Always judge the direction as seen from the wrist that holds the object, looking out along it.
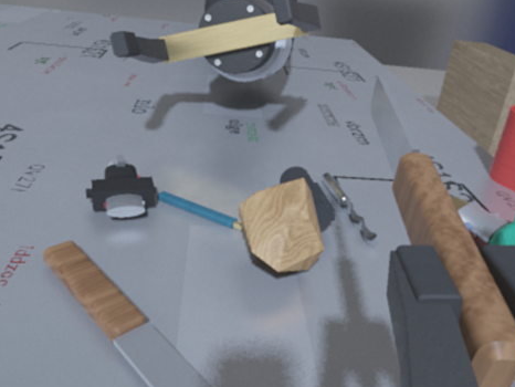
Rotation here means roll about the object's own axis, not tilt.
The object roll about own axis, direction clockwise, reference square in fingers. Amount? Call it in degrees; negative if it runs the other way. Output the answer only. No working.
7
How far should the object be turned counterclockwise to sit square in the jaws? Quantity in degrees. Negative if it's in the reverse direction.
7
